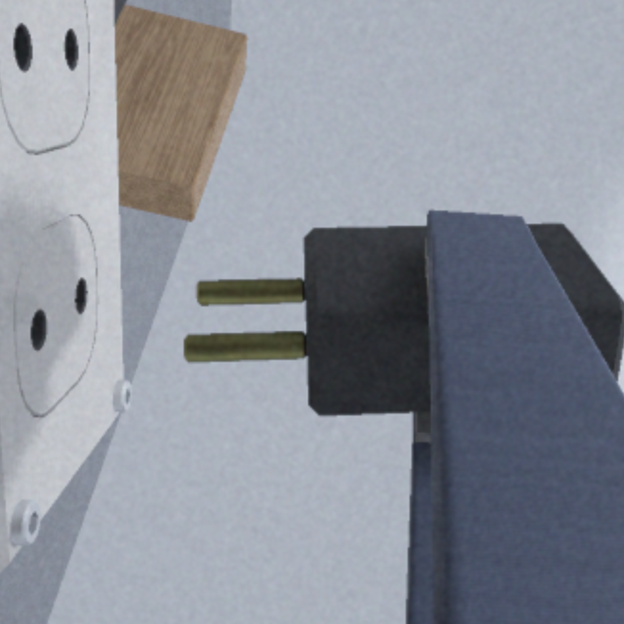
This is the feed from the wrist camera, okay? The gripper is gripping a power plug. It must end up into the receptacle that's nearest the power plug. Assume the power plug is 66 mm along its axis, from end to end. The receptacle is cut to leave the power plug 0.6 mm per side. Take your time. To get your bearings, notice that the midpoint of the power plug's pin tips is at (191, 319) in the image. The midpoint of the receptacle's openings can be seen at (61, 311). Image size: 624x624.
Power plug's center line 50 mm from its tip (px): (495, 310)
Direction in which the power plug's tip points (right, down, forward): [-1.00, 0.03, -0.09]

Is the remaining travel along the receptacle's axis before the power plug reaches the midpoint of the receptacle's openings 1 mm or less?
No
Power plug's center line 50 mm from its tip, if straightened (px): (499, 338)
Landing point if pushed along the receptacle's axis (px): (62, 311)

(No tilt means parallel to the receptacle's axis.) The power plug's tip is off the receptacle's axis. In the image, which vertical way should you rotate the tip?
Up

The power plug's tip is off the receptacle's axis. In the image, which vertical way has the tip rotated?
Down

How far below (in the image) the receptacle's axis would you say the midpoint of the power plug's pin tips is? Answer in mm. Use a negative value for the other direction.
0

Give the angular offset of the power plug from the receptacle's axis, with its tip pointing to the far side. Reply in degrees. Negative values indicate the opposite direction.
-3.7

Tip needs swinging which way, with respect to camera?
Away from the camera.

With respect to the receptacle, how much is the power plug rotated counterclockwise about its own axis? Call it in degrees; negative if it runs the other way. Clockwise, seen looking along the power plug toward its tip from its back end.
11.0
